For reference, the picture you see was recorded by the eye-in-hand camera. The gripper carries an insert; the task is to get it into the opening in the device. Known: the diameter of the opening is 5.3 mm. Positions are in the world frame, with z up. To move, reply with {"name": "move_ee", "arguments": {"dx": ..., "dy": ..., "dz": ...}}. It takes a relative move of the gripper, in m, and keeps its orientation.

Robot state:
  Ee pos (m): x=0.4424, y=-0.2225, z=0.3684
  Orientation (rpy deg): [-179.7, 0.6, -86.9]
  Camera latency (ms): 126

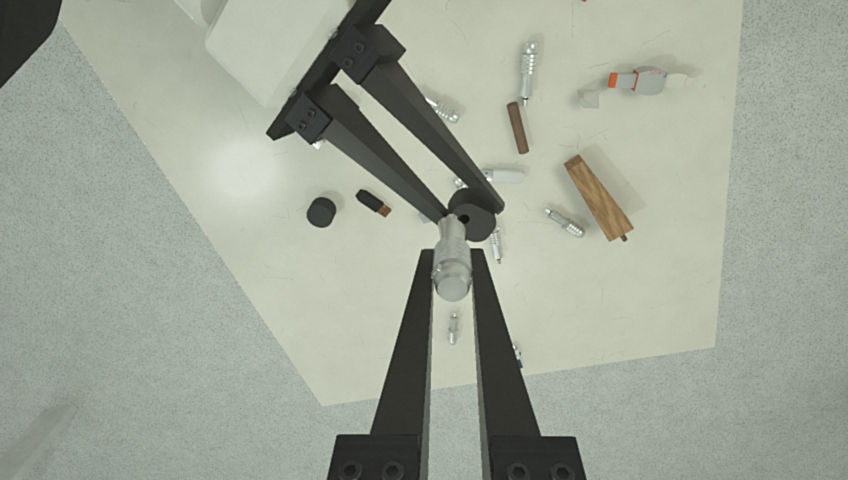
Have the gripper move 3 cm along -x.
{"name": "move_ee", "arguments": {"dx": -0.0300, "dy": 0.0000, "dz": 0.0000}}
